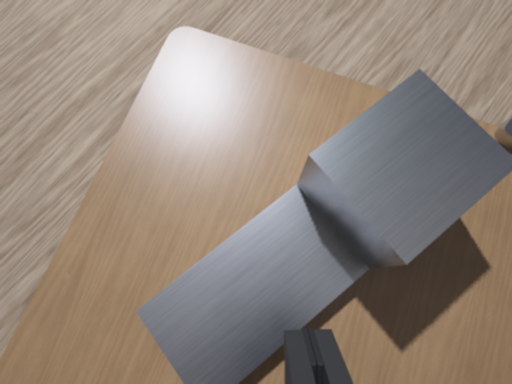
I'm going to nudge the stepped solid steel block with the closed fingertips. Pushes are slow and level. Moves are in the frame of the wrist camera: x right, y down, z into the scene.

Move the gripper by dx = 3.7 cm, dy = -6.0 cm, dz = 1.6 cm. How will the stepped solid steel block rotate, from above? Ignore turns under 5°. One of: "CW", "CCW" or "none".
CCW
